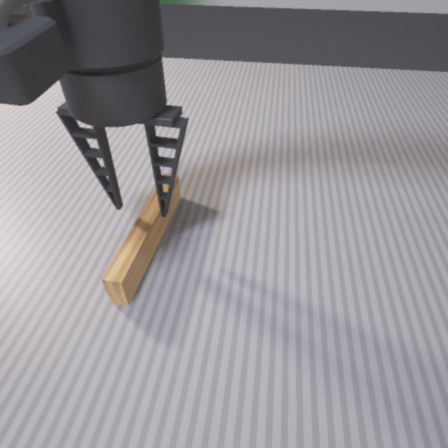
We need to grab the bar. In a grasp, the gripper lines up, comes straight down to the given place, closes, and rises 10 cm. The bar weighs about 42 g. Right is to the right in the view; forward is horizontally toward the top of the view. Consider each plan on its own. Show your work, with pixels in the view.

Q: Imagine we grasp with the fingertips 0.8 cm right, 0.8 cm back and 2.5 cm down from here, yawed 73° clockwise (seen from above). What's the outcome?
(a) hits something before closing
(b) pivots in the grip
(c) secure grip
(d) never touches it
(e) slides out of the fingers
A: Open fingertips: [154, 223] and [151, 253]
Their height above the table: 1.0 cm
Way in: a finger hits the bar at [145, 237].
Answer: a

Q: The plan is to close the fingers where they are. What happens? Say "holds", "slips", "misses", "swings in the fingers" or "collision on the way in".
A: Open fingertips: [121, 207] and [162, 214]
Their height above the table: 3.6 cm
Way in: clear.
Between the pads: nothing. They close 0.6 cm short of it.
Answer: misses

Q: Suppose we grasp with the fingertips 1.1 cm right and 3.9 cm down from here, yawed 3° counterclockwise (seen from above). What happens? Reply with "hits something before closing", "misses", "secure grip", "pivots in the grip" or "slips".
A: Open fingertips: [140, 238] and [178, 243]
Their height above the table: -0.4 cm
Way in: a finger hits the table at [140, 234].
Answer: hits something before closing

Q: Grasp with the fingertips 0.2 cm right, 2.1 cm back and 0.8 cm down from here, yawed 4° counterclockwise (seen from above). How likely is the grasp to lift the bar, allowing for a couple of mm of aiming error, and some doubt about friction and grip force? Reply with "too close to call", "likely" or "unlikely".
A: Open fingertips: [120, 231] and [163, 236]
Their height above the table: 2.7 cm
Way in: clear.
The fingers overlap it by 0.3 cm from their tips.
Width at the pads: 1.5 cm
Once gripped, the pads press on it head-on.
Weight: about 42 g
Center of mass: [148, 230], 1.7 cm horizontally from the middle of where it's gripped
The pads can hold that.
Answer: likely

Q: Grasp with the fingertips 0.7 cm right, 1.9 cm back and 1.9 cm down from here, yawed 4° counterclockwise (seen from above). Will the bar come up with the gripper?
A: Open fingertips: [128, 238] and [170, 242]
Their height above the table: 1.7 cm
Way in: clear.
The fingers overlap it by 1.3 cm from their tips.
Width at the pads: 1.6 cm
Once gripped, the pads press on it head-on.
Weight: about 42 g
Center of mass: [148, 230], 1.4 cm horizontally from the middle of where it's gripped
The pads can hold that.
Answer: Yes
